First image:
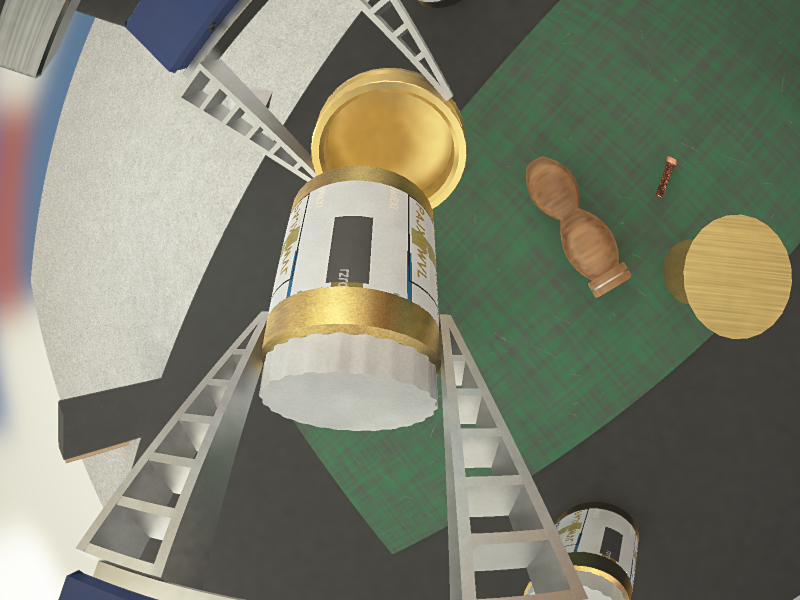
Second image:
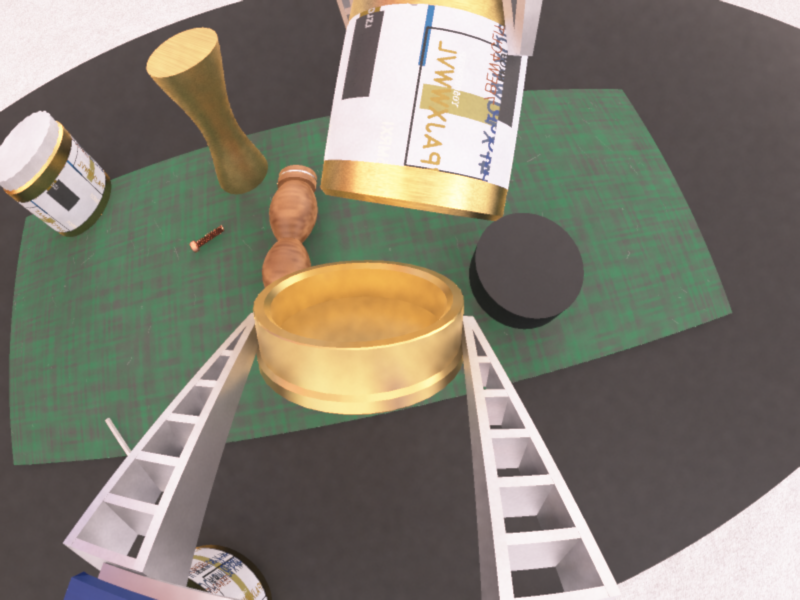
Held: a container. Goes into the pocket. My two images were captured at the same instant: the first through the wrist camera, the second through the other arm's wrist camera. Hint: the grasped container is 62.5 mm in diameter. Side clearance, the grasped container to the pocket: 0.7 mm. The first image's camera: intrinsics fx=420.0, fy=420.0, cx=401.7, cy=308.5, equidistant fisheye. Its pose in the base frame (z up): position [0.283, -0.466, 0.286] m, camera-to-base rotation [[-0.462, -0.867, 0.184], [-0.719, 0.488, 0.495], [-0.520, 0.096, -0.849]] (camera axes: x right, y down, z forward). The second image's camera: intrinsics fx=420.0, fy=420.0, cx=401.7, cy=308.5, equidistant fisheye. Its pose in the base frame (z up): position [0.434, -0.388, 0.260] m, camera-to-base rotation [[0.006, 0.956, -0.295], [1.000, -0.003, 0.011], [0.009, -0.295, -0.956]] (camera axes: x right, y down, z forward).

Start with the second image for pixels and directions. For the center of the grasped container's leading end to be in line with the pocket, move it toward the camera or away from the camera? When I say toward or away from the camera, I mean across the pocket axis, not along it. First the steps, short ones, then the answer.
The second image: leading end at (411, 205), pocket at (357, 294)
The first image: leading end at (362, 217), pocket at (388, 156)
Let g be the gap along the axis, d the offset away from the second image's camera, and s the offset to the right in the second image
s ≈ 19.0 mm
In the second image it looks 29.4 mm out along the axis: 0.92 g + 0.4 d - 0.03 s = 29.4
In the first image it looks -8.7 mm across the axis (right is positive): 0.79 d - 0.61 s = -8.7
Solving: g = 31.0 mm, d = 3.7 mm
Final answer: Toward

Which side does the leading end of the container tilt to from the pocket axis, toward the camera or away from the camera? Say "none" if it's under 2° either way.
Toward

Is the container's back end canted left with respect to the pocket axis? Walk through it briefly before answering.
Leading end at (411, 205)
50 mm back along its center line: (433, 66)
If it were straight, that would be at (411, 59)
The difference has a component of 23.8 px right
At about 3.0 px/mm, that's 23.8 / 3.0 = 7.9 mm
Its back end leans asin(7.9 / 50) = 9° that way, so its leading end points left
Final answer: No

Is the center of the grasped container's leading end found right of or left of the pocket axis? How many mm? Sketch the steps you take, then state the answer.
Leading end at (411, 205), pocket at (357, 294)
Gap along the axis ≈ 31.0 mm
Pushed straight in, it lands at (410, 289)
Its miss has a component of 52.6 px right
Scale that way ≈ 2.76 px/mm
Offset = 52.6 / 2.76 = 19.1 mm
Final answer: Right, 19.1 mm
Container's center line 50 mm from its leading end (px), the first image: (354, 314)
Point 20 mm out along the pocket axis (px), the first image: (386, 173)
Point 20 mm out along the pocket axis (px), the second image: (355, 240)
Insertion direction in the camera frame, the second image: [0.00, 0.90, 0.43]
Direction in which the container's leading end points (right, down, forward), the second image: [-0.15, 0.95, 0.27]
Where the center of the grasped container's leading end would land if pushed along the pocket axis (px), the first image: (368, 185)

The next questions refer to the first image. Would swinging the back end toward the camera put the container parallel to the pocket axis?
Yes

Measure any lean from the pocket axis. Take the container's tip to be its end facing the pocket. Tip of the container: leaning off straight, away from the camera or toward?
Toward
